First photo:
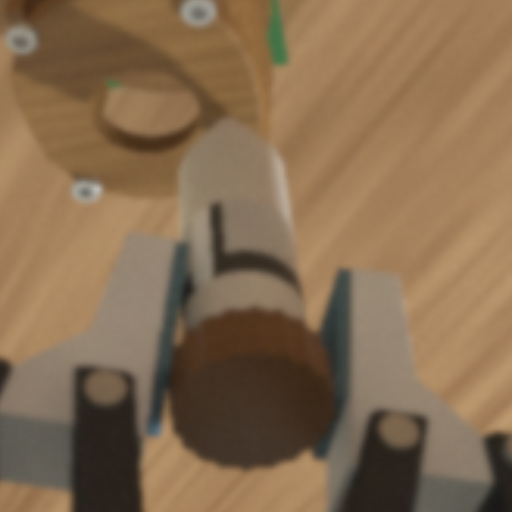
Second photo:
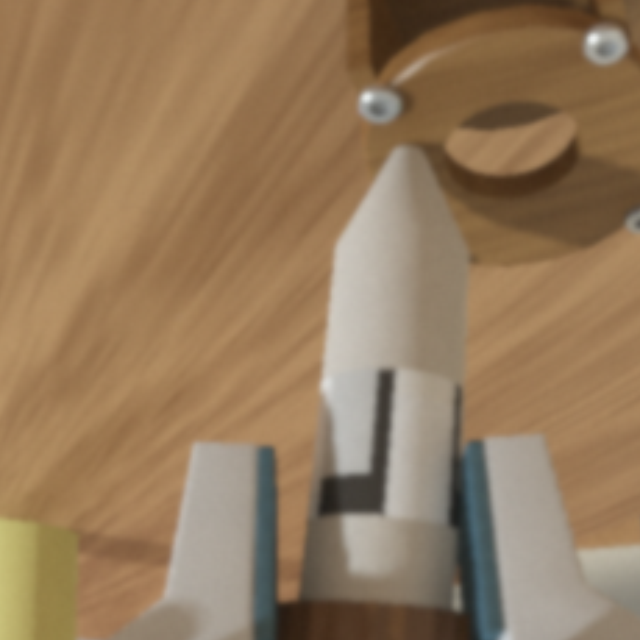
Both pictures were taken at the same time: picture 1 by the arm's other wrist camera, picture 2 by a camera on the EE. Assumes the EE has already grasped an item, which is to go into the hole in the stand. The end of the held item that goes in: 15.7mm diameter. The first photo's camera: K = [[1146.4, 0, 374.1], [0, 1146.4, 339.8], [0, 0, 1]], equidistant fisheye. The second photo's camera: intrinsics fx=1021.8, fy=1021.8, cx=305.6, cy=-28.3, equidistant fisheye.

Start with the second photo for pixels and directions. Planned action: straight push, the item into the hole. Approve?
No. Swing the item's back end 6 degrees to the right and 11 degrees toward the viewer, pivoting on its tip. Move the item 0.013 m to the right and 0.003 m away from the viewer. Then guide it straight in.
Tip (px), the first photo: [227, 127]
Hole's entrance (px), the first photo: [144, 113]
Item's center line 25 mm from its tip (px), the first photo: [234, 218]
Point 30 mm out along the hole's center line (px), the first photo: [121, 254]
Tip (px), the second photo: [408, 154]
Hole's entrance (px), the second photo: [513, 152]
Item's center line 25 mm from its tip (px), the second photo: [396, 339]
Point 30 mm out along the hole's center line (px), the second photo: [544, 349]
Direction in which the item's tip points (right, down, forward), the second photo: [0.10, -0.74, 0.67]
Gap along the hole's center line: 0.001 m
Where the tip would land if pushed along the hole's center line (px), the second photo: [408, 150]
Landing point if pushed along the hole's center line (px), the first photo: [227, 125]
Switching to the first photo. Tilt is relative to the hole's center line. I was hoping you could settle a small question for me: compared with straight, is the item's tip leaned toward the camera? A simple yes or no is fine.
No
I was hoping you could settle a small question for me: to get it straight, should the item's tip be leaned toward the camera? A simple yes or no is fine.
Yes
